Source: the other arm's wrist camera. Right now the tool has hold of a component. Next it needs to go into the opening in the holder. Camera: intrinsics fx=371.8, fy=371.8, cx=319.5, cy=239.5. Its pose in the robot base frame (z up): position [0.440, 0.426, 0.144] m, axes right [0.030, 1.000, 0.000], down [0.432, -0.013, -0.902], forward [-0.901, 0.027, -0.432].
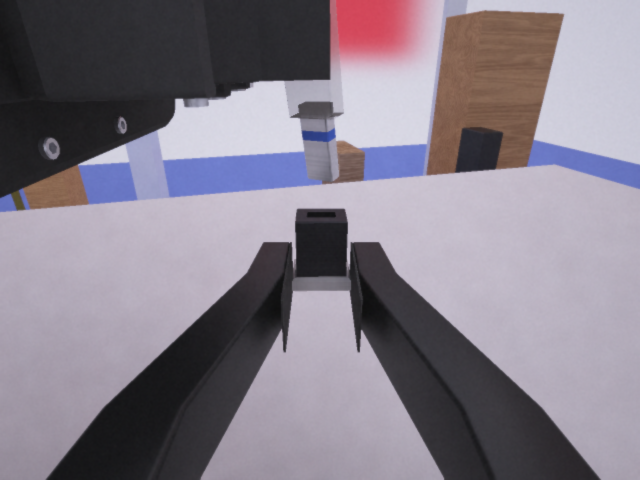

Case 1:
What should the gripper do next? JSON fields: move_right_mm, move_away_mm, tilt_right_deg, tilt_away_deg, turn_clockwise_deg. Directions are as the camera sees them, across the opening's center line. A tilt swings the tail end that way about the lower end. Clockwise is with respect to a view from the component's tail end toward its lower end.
{"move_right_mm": -0.7, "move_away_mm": 1.5, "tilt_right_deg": 6, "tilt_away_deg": 7, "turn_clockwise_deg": -32}
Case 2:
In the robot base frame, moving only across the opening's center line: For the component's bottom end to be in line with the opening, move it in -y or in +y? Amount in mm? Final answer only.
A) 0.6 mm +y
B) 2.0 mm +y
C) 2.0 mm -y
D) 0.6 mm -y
D
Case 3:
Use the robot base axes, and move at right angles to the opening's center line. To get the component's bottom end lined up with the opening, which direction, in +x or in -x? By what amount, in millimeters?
1.5 mm -x
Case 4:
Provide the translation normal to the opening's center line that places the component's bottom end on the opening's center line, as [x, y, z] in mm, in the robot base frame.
[-1.5, -0.6, 0.0]
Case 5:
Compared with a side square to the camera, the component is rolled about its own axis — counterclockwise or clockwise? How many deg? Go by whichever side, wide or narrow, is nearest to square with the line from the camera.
33° clockwise
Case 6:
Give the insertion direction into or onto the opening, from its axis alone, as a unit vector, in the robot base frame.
[0.00, 0.00, -1.00]
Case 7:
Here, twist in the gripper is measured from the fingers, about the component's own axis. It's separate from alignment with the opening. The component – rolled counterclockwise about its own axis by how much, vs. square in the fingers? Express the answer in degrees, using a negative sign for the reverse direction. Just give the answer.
-32
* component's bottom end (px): (323, 177)
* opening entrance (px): (321, 214)
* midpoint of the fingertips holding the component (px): (328, 38)
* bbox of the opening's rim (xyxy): [306, 211, 336, 217]
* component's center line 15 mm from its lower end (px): (317, 126)
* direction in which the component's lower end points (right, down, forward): [0.11, 0.84, 0.54]
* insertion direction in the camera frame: [0.00, 0.90, 0.43]
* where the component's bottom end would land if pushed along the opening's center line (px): (323, 216)
